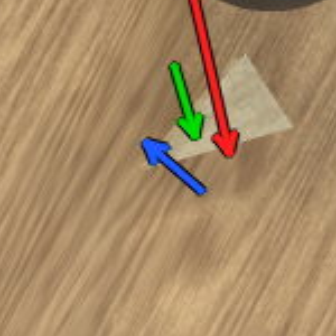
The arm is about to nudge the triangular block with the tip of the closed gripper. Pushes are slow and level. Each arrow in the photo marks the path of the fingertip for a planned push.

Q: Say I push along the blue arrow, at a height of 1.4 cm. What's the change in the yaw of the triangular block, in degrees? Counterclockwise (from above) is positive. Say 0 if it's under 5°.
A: -30
